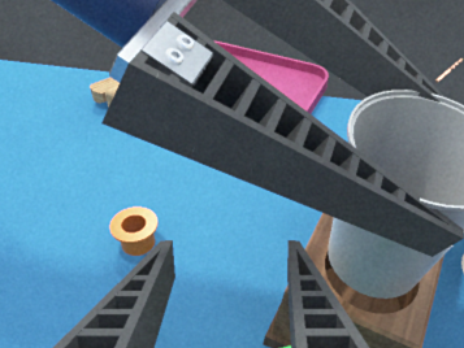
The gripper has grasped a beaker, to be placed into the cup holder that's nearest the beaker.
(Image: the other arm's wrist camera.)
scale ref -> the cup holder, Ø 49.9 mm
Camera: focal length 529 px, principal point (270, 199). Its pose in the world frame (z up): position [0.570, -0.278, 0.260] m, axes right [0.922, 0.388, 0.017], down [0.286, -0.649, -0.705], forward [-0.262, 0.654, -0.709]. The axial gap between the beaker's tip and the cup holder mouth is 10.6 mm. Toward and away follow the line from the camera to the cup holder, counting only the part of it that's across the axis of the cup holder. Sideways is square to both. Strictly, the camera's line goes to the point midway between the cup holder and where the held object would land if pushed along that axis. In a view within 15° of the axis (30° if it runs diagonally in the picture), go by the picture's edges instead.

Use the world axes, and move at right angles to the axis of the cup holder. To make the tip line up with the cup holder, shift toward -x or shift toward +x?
+x

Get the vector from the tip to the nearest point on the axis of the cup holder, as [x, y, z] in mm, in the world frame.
[2.1, -0.1, -0.3]
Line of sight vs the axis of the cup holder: 38.9°

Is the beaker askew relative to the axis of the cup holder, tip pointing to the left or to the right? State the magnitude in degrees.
Left, 0.3°

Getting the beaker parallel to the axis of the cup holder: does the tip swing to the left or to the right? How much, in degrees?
Right, 0.3°

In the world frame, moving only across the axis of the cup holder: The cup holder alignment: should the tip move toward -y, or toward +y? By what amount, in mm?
-y, 0.1 mm
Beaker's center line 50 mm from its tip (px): (407, 190)
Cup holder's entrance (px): (372, 270)
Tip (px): (374, 257)
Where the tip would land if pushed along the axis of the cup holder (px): (368, 269)

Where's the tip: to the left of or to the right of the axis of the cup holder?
Left
